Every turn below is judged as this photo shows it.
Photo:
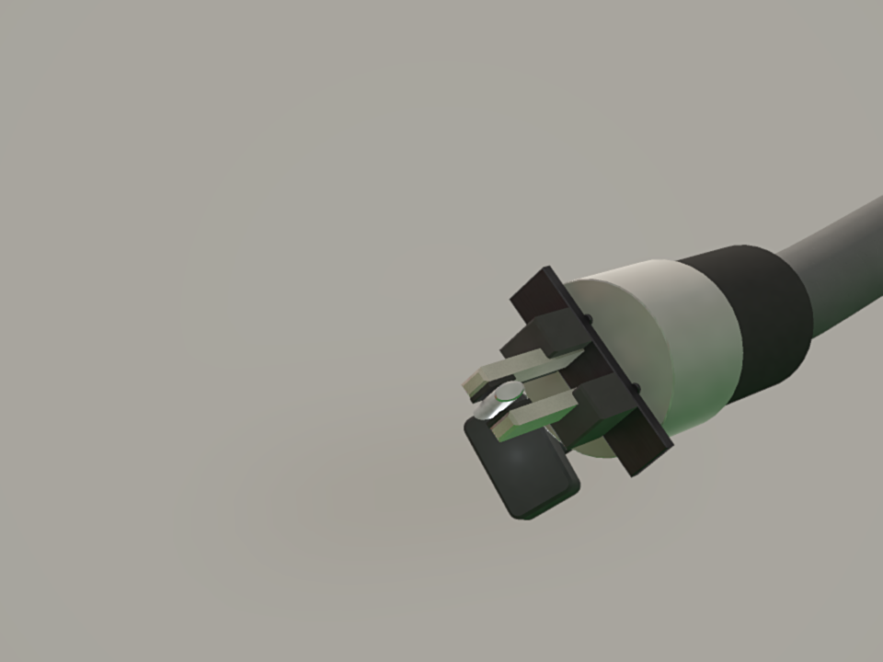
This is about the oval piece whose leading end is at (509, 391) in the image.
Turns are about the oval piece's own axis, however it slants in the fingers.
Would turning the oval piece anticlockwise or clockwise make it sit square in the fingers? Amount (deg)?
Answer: Anticlockwise, 10 degrees
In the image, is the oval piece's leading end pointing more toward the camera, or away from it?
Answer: Toward
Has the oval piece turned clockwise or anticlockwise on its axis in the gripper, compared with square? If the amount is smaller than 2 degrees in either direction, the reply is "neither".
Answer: Clockwise
